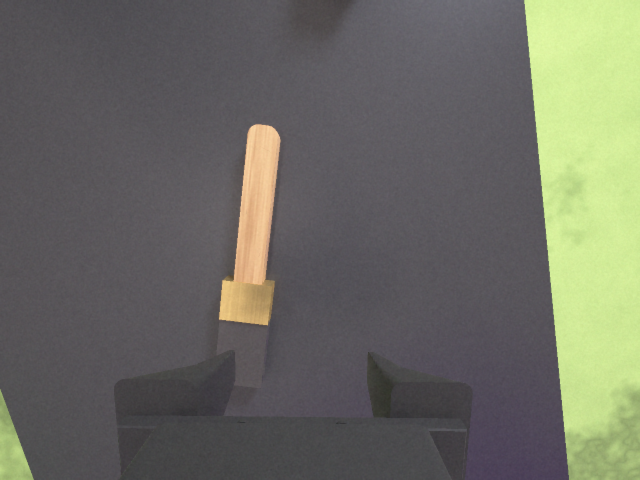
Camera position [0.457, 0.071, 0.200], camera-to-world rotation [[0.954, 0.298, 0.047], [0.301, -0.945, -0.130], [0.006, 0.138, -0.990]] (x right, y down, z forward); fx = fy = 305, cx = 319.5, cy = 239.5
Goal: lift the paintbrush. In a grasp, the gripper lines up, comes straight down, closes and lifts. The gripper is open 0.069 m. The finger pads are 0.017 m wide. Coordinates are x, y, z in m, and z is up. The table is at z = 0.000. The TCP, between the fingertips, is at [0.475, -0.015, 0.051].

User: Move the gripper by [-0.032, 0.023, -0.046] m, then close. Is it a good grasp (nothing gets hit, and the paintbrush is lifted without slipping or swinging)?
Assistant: Yes

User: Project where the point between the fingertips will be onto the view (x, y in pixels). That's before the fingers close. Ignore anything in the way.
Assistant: [268, 282]

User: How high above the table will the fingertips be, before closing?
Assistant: 0.005 m

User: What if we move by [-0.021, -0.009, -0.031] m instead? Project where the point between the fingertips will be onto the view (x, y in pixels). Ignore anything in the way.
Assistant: [267, 341]

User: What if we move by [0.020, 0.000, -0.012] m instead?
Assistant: [336, 364]
